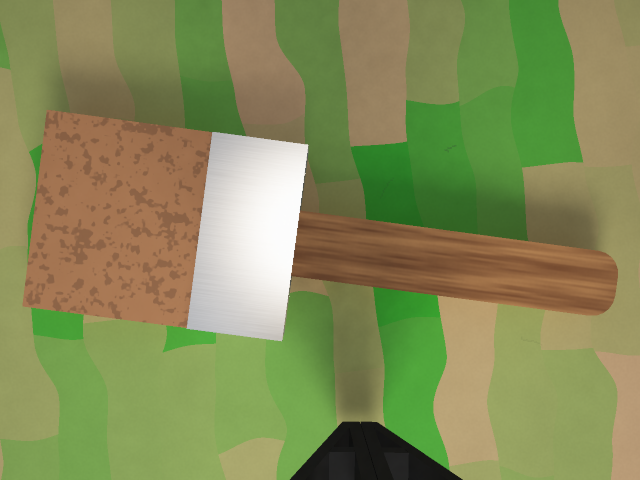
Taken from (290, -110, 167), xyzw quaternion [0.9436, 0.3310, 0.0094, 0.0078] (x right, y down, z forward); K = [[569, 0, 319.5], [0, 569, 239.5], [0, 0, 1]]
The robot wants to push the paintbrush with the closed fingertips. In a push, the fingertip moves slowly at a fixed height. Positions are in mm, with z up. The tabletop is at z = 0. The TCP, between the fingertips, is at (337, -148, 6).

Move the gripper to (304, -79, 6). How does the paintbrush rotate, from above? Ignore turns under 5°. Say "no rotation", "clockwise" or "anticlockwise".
anticlockwise

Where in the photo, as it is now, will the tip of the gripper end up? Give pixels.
(419, 174)

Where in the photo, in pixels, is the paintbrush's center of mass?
(269, 239)
